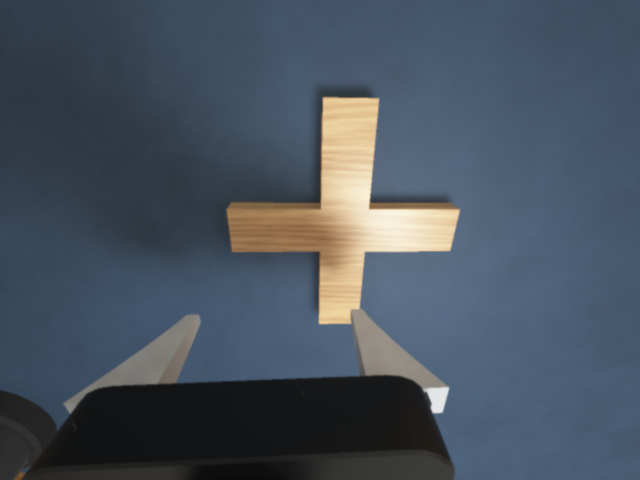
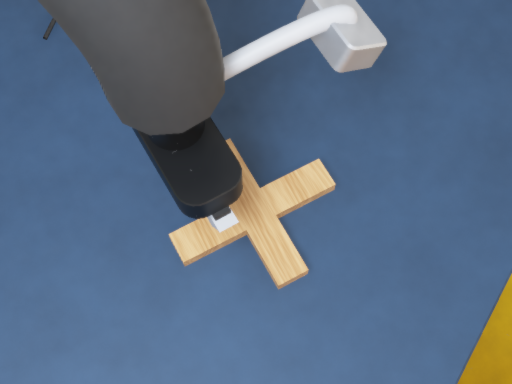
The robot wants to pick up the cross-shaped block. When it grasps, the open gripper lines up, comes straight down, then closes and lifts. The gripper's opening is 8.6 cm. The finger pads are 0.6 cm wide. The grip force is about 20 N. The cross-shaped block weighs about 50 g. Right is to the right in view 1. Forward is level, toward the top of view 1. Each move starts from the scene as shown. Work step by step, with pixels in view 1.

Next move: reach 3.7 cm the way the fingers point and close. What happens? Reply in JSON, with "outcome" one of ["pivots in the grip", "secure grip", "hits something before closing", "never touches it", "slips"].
Open fingertips: (217, 281) and (343, 277)
Their height above the table: 0.4 cm
Way in: a finger hits the cross-shaped block at (352, 280).
Answer: {"outcome": "hits something before closing"}

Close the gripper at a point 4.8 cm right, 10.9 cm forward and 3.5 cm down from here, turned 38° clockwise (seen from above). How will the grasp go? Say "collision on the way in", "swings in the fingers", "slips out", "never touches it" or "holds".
Open fingertips: (292, 45) and (418, 155)
Their height above the table: 0.6 cm
Way in: clear.
The fingers overlap it by 0.6 cm from their tips.
They meet a corner or a slope.
That's too steep for friction to hold.
Answer: slips out

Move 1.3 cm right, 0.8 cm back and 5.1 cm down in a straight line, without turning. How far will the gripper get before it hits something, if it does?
Path of the gripper's tip: (275, 315) to (300, 276)
Height above the table: 4.1 cm to -1.0 cm
After 3.1 cm, a finger hits the cross-shaped block at (361, 285).
Answer: About 3.1 cm

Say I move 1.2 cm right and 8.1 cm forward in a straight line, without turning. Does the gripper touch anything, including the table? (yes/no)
Path of the gripper's tip: (275, 315) to (291, 175)
Height above the table: 4.1 cm to 4.1 cm
Nothing is in the way.
Answer: no
